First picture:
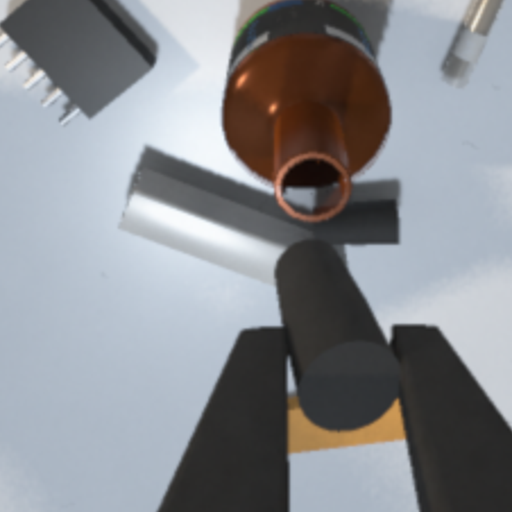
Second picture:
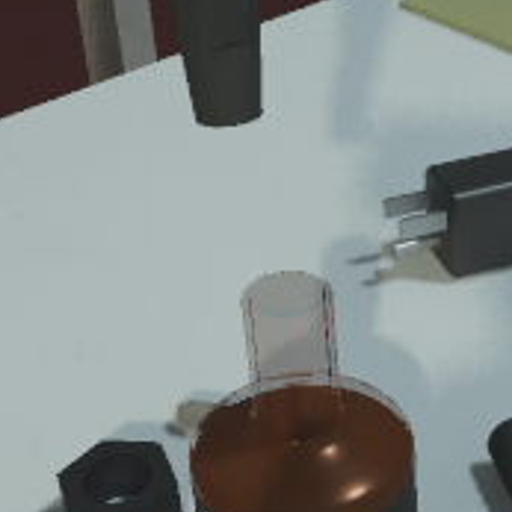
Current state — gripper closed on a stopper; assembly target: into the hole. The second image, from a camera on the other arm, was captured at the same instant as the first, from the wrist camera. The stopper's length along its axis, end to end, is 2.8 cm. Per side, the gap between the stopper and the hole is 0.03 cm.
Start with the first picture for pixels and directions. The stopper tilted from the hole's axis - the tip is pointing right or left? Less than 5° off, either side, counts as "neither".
left

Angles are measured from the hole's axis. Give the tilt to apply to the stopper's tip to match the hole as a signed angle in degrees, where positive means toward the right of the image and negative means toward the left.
+9.9°

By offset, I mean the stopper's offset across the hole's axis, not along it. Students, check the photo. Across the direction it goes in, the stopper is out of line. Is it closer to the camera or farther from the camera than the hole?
Closer

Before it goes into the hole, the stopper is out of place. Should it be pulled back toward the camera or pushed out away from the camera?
Pushed out
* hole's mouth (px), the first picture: [312, 187]
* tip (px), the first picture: [308, 269]
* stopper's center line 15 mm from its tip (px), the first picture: [328, 326]
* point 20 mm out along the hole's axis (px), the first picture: [317, 237]
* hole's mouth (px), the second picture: [286, 295]
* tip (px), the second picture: [229, 116]
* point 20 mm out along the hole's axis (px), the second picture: [278, 206]
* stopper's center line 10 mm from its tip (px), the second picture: [222, 61]
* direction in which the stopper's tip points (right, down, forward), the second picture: [0.09, 0.94, 0.33]
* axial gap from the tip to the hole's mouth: 40.9 mm
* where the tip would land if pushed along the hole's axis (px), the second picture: [250, 307]
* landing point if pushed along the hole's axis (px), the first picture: [300, 158]
